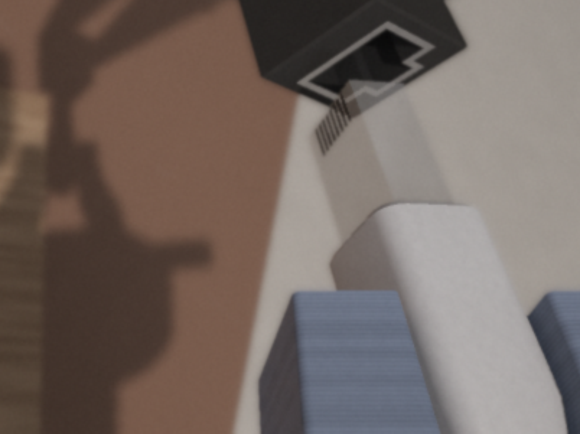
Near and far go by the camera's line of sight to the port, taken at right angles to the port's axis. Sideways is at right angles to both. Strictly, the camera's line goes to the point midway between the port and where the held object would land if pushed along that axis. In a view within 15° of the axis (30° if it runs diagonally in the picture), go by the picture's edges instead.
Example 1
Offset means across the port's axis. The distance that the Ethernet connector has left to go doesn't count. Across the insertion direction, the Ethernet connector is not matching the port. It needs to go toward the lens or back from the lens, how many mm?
Back from the lens, 2.2 mm.
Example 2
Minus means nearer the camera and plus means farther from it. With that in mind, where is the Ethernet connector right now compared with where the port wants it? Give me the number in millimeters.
-2.2 mm
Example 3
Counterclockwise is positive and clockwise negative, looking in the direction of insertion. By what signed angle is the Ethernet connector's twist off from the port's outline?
+25°
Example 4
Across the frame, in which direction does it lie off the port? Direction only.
left
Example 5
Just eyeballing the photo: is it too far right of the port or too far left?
It's too far left.
